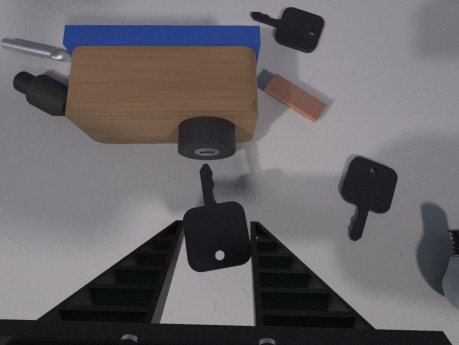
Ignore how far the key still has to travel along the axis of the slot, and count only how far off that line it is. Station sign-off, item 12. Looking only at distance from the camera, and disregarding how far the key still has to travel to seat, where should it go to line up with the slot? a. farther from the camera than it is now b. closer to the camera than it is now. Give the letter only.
a
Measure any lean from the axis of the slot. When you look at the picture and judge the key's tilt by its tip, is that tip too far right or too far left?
The tip is too far left.
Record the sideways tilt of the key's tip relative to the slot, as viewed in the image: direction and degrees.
Left, 9°
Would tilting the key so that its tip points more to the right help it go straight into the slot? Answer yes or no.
yes
